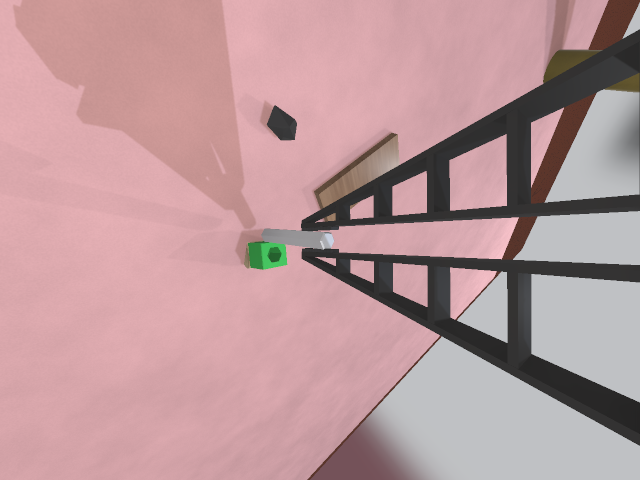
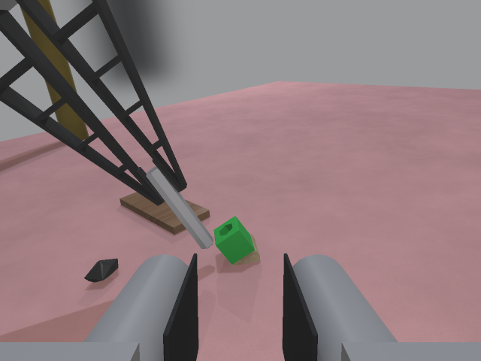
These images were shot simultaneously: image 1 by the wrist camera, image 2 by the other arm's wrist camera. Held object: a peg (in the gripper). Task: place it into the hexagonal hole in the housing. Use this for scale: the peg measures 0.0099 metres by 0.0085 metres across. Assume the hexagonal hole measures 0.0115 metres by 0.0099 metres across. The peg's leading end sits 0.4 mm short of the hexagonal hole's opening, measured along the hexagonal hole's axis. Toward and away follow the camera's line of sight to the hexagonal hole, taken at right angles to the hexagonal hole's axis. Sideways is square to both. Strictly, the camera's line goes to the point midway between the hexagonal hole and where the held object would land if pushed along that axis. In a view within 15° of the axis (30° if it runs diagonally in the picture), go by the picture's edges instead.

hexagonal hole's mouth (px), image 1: (274, 254)
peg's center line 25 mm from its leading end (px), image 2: (186, 215)
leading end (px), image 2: (208, 244)

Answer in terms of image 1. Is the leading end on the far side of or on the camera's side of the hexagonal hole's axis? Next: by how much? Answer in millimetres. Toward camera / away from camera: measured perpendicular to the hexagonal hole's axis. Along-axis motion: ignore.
camera's side, 6 mm

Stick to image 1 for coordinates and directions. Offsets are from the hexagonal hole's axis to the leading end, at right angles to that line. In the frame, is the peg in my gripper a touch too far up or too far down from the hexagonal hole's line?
up
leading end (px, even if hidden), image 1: (267, 235)
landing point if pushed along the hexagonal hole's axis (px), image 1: (266, 235)
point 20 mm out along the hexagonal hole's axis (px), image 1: (291, 255)
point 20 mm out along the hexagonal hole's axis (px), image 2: (207, 207)
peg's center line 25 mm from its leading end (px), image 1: (288, 237)
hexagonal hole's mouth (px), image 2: (225, 229)

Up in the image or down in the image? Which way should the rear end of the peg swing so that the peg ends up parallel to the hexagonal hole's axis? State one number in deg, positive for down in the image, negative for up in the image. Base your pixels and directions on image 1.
-3.6
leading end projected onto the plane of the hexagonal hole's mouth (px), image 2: (208, 244)
